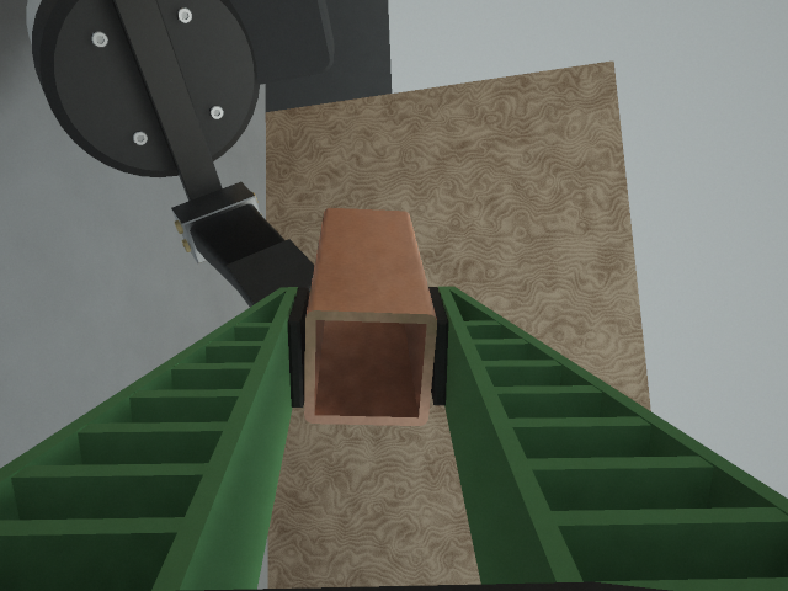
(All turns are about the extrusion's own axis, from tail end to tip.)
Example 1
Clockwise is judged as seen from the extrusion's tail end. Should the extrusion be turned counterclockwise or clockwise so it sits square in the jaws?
counterclockwise
